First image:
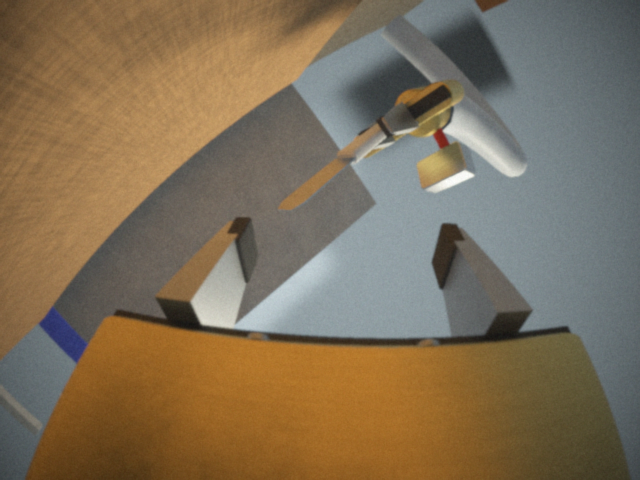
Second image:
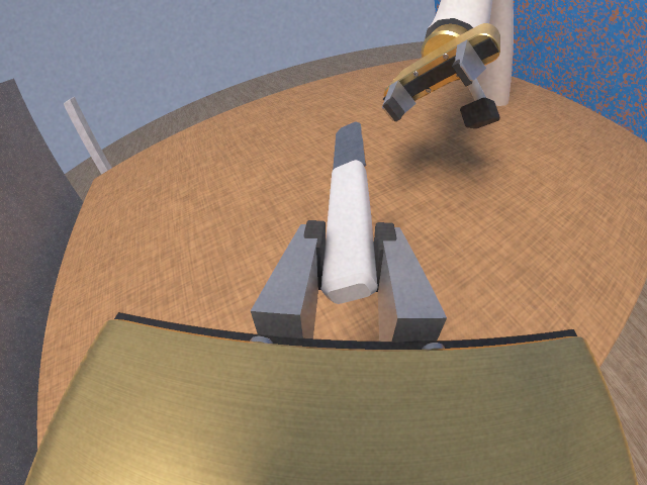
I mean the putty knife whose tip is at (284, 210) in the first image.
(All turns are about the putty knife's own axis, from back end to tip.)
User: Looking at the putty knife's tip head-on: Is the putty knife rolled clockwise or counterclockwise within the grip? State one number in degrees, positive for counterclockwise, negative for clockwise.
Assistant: -26
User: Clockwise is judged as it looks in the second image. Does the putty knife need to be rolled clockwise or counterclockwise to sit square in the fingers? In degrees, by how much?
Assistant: 26 deg clockwise
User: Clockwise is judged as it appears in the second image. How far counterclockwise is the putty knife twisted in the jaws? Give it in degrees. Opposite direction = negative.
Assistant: +26
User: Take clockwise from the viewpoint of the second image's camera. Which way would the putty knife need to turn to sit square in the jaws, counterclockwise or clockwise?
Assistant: Clockwise
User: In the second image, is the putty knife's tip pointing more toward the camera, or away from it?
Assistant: Away
